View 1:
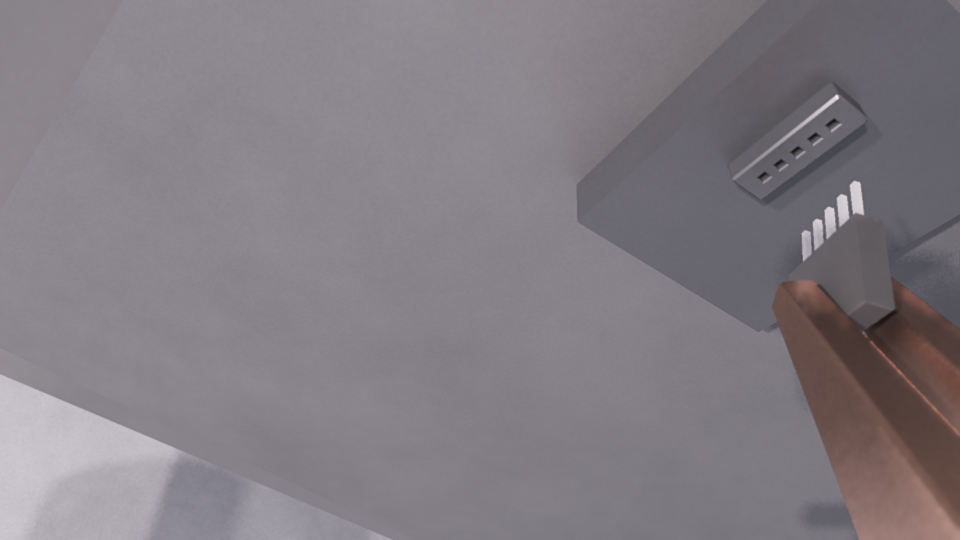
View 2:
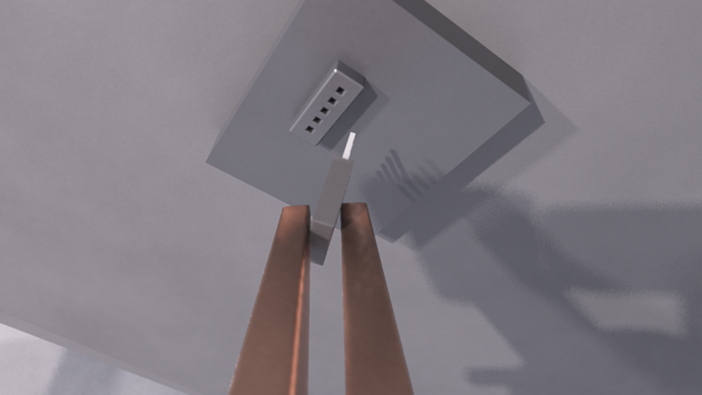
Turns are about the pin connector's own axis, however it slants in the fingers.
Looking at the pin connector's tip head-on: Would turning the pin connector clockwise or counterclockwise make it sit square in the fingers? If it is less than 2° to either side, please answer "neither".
Clockwise

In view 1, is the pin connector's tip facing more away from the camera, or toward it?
Away

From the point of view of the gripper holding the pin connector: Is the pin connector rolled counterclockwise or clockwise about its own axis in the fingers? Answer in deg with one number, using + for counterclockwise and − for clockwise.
-11
